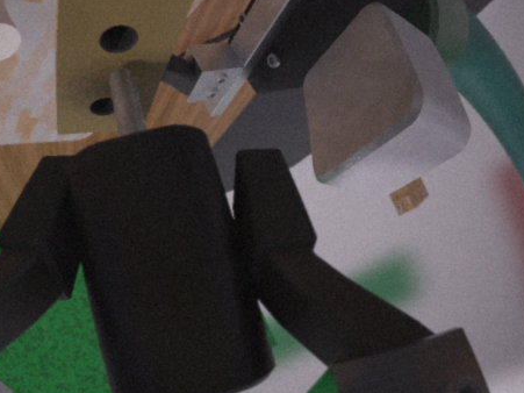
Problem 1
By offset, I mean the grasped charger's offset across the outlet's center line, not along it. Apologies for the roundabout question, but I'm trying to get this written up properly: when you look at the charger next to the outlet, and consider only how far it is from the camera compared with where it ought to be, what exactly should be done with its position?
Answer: Move it closer to the camera
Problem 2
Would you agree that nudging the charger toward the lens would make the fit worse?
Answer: No
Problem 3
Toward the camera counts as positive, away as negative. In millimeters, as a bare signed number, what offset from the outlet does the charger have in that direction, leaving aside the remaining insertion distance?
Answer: -7.1
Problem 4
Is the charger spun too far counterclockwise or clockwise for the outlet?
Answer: Counterclockwise
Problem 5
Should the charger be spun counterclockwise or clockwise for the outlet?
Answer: Clockwise
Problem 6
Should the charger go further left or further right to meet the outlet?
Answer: left
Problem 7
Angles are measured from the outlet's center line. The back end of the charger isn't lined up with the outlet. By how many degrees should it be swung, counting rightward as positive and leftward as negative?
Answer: -2°
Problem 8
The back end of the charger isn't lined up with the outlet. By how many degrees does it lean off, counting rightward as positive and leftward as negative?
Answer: +2°
